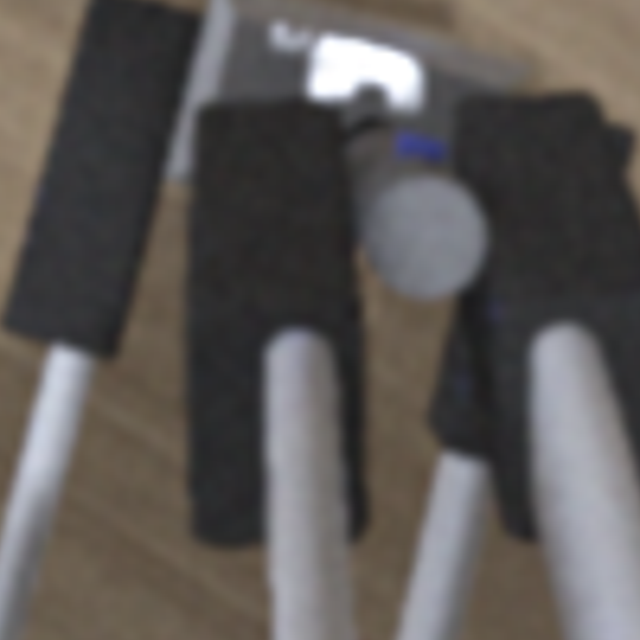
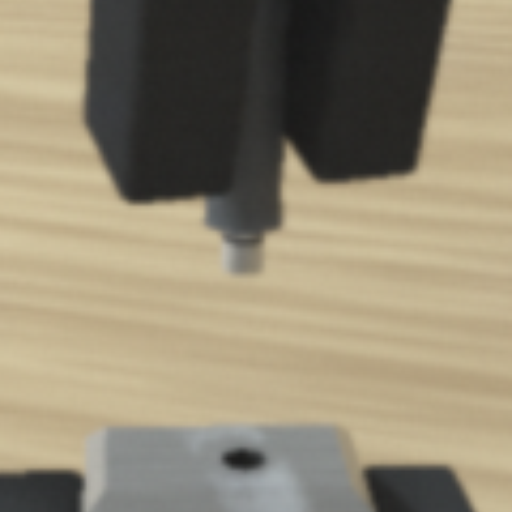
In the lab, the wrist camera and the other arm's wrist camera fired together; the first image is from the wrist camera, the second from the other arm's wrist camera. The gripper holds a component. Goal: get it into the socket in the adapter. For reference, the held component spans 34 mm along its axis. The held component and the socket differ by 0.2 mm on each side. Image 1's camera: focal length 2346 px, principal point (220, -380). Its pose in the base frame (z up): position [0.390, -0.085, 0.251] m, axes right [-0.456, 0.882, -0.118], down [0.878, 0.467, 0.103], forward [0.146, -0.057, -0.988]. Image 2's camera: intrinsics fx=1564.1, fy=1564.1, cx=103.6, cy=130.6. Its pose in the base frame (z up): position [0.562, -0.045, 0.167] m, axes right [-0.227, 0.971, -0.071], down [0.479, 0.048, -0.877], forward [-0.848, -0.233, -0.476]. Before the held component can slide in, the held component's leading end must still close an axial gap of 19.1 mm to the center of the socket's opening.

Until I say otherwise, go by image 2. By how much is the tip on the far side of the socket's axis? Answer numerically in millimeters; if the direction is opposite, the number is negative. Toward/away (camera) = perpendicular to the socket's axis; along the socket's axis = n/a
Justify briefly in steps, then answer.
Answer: Tip at (243, 269), socket at (243, 459)
Gap along the axis ≈ 19.1 mm
Pushed straight in, it lands at (241, 458)
Its miss has a component of 0.5 px to the far side
Scale that way ≈ 5.06 px/mm
Offset = 0.5 / 5.06 = 0.1 mm
Answer: +0.1
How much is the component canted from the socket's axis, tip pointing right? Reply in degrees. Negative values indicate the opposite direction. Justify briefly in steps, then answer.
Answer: Tip at (243, 269)
10 mm back along its center line: (244, 163)
If it were straight, that would be at (243, 164)
The difference has a component of 0.8 px right
At about 11.22 px/mm, that's 0.8 / 11.22 = 0.1 mm
Its back end leans asin(0.1 / 10) = 1° that way, so its tip points left
Answer: -1
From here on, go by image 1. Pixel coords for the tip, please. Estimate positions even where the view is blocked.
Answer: (382, 174)
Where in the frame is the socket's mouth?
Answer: (371, 143)
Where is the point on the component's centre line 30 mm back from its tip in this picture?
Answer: (419, 229)
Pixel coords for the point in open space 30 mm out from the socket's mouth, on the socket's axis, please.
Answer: (393, 200)
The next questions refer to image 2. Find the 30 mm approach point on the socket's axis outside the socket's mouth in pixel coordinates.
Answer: (245, 155)
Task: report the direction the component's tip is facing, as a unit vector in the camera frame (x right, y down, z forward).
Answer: [0.01, 0.97, 0.24]
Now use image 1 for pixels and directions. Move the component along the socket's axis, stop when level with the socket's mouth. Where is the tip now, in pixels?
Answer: (369, 141)
